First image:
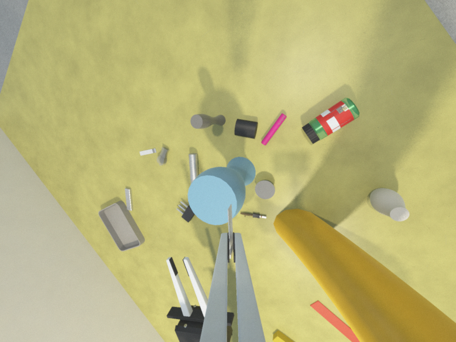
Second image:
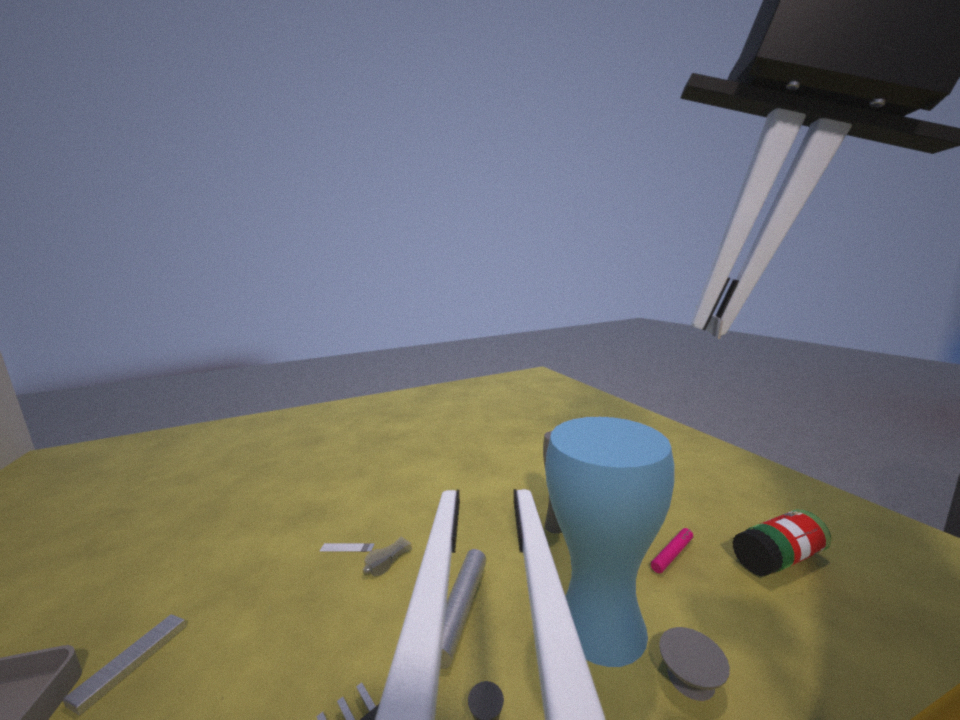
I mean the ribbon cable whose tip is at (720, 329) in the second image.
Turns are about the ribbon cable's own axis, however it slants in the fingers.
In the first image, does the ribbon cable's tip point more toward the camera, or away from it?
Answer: away
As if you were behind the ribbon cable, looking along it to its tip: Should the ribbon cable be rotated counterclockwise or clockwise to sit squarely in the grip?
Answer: counterclockwise
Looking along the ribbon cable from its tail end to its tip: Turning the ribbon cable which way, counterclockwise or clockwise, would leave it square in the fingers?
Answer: counterclockwise
